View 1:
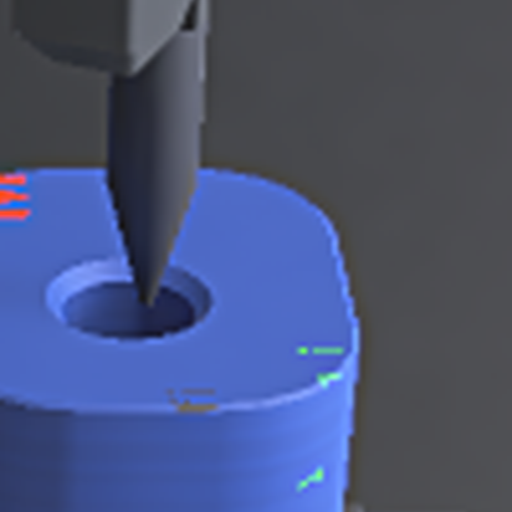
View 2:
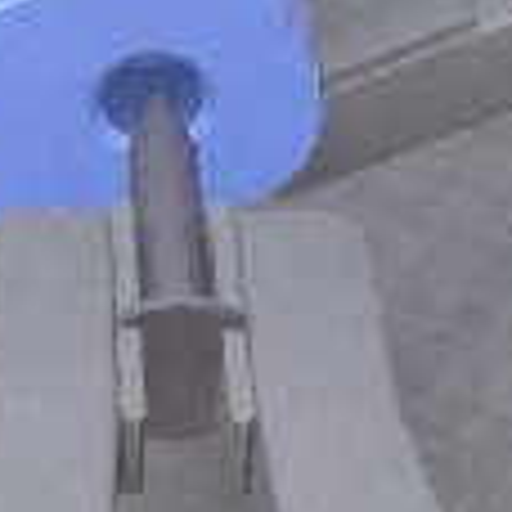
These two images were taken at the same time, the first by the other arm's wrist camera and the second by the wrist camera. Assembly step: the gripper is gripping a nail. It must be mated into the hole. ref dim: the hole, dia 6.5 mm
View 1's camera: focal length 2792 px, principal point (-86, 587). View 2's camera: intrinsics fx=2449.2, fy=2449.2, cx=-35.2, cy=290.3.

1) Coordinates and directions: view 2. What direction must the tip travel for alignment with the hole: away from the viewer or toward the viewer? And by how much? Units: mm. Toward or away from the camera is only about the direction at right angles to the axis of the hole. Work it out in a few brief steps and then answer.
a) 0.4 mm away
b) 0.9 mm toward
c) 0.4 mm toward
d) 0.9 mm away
View 2: tip at (157, 93), hole at (152, 105)
View 1: tip at (146, 302), hole at (129, 298)
Let g be the gap along the axis, d the offset away from view 2's camera, and s the offset to the right in view 2
s ≈ 0.4 mm
In view 2 it looks -0.7 mm out along the axis: 0.55 g + 0.83 d = -0.7
In view 1 it looks -0.2 mm out along the axis: 0.88 g + 0.13 d - 0.46 s = -0.2
Solving: g = 0.1 mm, d = -0.9 mm
Final answer: d
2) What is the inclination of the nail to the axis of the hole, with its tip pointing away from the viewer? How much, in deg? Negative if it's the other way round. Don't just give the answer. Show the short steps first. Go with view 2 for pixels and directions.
Tip at (157, 93)
20 mm back along its center line: (172, 287)
If it were straight, that would be at (172, 288)
The difference has a component of 0.3 px toward the viewer
At about 13.95 px/mm, that's 0.3 / 13.95 = 0.0 mm
Its tail end leans asin(0.0 / 20) = 0° that way
Final answer: 0
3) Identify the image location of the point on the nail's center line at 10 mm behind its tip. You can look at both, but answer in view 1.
(154, 110)
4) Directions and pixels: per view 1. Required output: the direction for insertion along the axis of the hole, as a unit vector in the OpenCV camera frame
[0.01, 0.82, 0.57]
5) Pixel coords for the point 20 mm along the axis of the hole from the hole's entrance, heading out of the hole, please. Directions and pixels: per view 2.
(166, 300)
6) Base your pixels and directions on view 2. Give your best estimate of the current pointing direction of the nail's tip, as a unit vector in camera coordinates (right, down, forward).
[0.02, -0.61, 0.79]
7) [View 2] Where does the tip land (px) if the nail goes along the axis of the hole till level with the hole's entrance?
(157, 92)
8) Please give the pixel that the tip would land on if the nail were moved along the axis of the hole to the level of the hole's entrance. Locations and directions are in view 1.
(145, 304)
